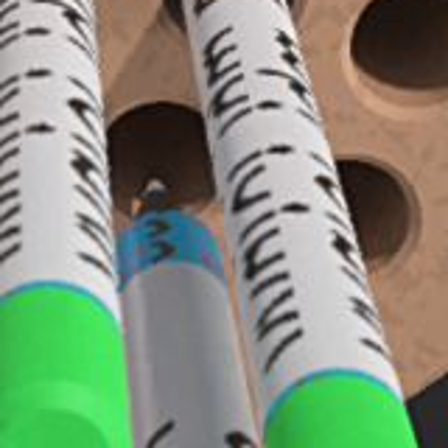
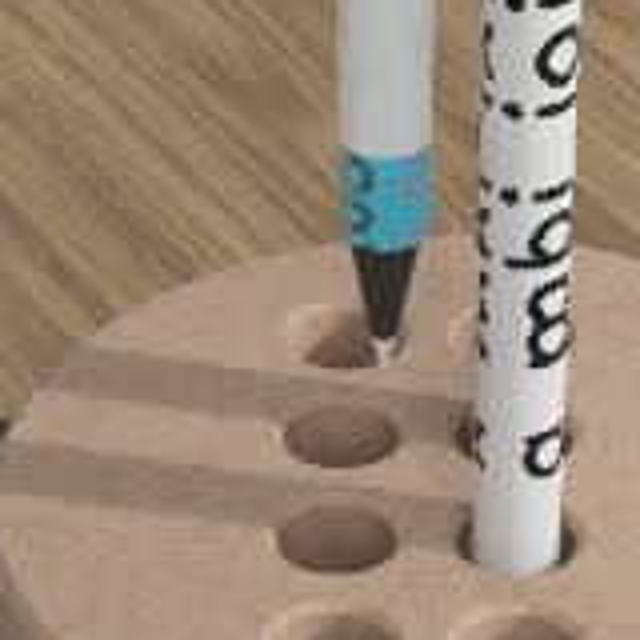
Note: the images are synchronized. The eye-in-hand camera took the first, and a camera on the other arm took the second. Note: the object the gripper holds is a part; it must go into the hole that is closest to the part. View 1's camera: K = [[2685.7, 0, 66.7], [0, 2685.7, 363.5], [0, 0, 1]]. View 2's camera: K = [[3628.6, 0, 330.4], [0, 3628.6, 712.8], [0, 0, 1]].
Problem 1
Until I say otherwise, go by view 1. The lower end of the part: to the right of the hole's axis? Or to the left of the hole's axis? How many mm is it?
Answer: 0.7 mm left

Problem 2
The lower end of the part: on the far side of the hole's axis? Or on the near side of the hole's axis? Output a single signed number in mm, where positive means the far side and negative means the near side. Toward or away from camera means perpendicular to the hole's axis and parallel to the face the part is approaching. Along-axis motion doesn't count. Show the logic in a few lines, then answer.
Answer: View 1: leading end at (154, 184), hole at (161, 167)
View 2: leading end at (383, 366), hole at (336, 532)
Let g be the gap along the axis, d the offset away from view 1's camera, and s the offset to the right in view 1
s ≈ -0.7 mm
In view 1 it looks 1.2 mm out along the axis: 0.37 g + 0.93 d = 1.2
In view 2 it looks 14.7 mm out along the axis: 0.8 g - 0.25 d - 0.54 s = 14.7
Solving: g = 16.3 mm, d = -5.2 mm
Final answer: -5.2

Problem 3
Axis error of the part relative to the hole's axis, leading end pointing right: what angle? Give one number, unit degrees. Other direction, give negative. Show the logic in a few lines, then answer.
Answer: Leading end at (154, 184)
30 mm back along its center line: (179, 352)
If it were straight, that would be at (176, 353)
The difference has a component of 3.7 px right
At about 15.1 px/mm, that's 3.7 / 15.1 = 0.2 mm
Its back end leans asin(0.2 / 30) = 0° that way
Final answer: 0
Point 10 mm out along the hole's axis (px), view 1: (167, 213)
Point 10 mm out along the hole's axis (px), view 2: (335, 442)
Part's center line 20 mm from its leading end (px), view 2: (385, 172)
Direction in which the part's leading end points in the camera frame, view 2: [0.00, 0.77, 0.64]
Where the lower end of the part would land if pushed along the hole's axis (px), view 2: (383, 513)
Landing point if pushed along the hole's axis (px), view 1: (145, 110)

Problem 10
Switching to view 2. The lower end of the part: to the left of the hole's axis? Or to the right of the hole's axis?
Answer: Right

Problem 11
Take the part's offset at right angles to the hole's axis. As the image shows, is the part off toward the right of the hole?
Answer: Yes
